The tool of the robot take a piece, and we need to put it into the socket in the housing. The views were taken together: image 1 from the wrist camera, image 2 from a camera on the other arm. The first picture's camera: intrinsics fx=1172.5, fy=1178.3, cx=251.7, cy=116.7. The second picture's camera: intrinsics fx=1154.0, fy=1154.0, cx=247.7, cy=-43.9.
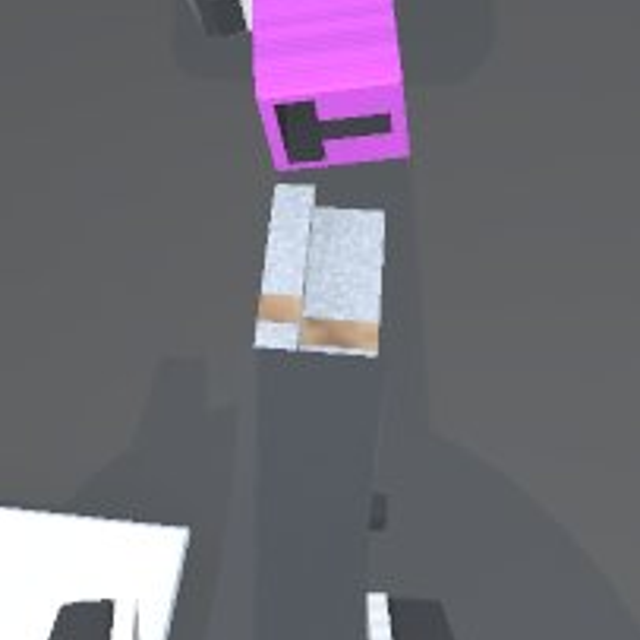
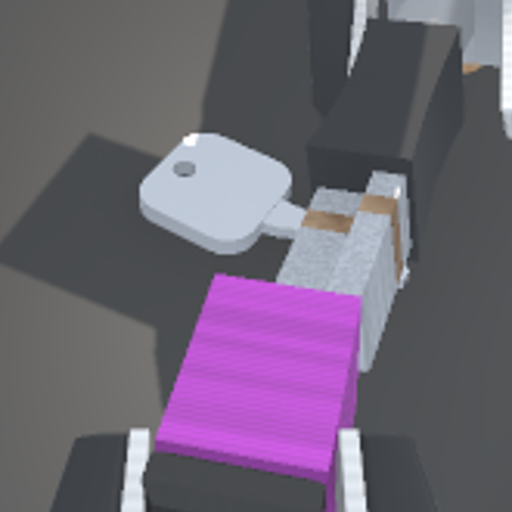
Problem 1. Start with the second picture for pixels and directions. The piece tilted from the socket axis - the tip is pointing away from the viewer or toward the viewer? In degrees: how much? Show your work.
Tip at (314, 328)
50 mm back along its center line: (426, 44)
If it were straight, that would be at (375, 67)
The difference has a component of 37.3 px toward the viewer
At about 6.31 px/mm, that's 37.3 / 6.31 = 5.9 mm
Its rear end leans asin(5.9 / 50) = 7° that way, so its tip points away from the viewer
So: 7° away
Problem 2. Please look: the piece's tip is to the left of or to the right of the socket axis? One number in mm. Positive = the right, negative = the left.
2.2
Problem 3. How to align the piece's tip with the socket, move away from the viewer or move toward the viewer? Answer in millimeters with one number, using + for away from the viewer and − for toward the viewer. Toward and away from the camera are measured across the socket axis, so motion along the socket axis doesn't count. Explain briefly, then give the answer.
The second picture: tip at (314, 328), socket at (287, 337)
The first picture: tip at (330, 217), socket at (336, 129)
Let g be the gap along the axis, d the offset away from the second picture's camera, and s the offset to the right in the second picture
s ≈ 2.2 mm
In the second picture it looks 1.6 mm out along the axis: 0.71 g - 0.7 d + 0.01 s = 1.6
In the first picture it looks 8.3 mm out along the axis: 0.83 g + 0.54 d + 0.12 s = 8.3
Solving: g = 6.7 mm, d = 4.6 mm
So: -4.6
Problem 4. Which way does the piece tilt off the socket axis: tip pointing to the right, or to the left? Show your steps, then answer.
Tip at (314, 328)
50 mm back along its center line: (426, 44)
If it were straight, that would be at (375, 67)
The difference has a component of 42.8 px to the right
At about 7.46 px/mm, that's 42.8 / 7.46 = 5.7 mm
Its rear end leans asin(5.7 / 50) = 7° that way, so its tip points to the left
So: left
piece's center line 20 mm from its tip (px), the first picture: (313, 411)
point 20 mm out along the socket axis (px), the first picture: (352, 323)
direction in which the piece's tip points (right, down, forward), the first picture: [0.12, -0.78, 0.62]
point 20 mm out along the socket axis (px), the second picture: (322, 203)
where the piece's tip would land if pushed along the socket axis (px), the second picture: (302, 379)
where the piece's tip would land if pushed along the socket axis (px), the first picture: (326, 157)
